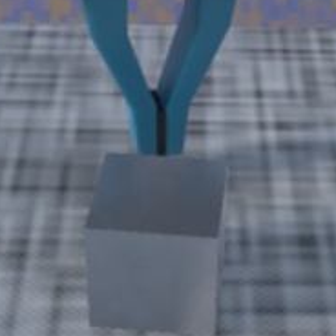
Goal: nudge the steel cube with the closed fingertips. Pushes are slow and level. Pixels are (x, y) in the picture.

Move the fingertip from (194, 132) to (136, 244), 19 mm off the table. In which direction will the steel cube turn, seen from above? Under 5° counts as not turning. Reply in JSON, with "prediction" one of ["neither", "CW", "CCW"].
{"prediction": "CCW"}
